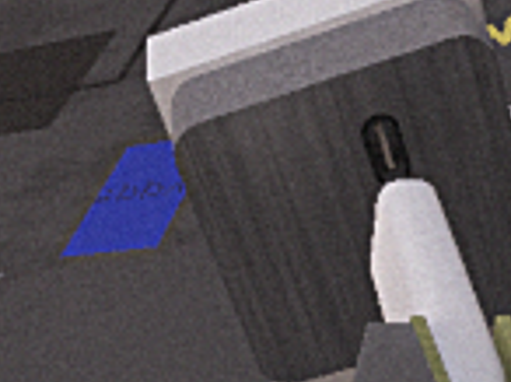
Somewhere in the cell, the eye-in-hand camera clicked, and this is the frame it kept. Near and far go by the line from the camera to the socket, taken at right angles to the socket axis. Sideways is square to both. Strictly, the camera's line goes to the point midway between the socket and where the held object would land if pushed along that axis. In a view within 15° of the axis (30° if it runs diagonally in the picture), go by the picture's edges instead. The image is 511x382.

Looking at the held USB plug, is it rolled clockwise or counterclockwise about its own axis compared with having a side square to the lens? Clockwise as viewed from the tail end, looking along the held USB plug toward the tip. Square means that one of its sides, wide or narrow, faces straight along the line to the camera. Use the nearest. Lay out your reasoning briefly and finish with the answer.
Across its tip, its midline runs from (382, 199) to (402, 199)
Square to the camera, that would run from (382, 203) to (402, 196)
So it's rolled about 21° clockwise
=> Clockwise
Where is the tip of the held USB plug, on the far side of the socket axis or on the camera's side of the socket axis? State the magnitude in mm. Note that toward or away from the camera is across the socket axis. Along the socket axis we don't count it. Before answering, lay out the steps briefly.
Tip at (392, 199), socket at (386, 149)
Gap along the axis ≈ 11.1 mm
Pushed straight in, it lands at (378, 157)
Its miss has a component of 4.2 px away from the camera
Scale that way ≈ 6.85 px/mm
Offset = 4.2 / 6.85 = 0.6 mm
=> Far side, 0.6 mm
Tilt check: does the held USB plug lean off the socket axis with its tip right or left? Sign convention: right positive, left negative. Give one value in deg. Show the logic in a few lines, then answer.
Tip at (392, 199)
30 mm back along its center line: (439, 345)
If it were straight, that would be at (439, 345)
The difference has a component of 0.0 px right
At about 10.01 px/mm, that's 0.0 / 10.01 = 0.0 mm
Its tail end leans asin(0.0 / 30) = 0° that way
=> 0
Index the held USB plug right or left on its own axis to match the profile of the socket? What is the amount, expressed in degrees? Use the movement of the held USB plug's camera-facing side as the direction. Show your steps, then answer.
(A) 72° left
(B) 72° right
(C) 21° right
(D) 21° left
Across its tip, its midline runs from (382, 199) to (402, 199)
Matched to the socket, that would run from (382, 203) to (402, 196)
So it's rolled about 21° right
=> D
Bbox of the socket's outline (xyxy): [367, 119, 404, 179]
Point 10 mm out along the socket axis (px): (399, 188)
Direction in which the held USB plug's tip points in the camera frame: [0.00, -0.53, 0.85]
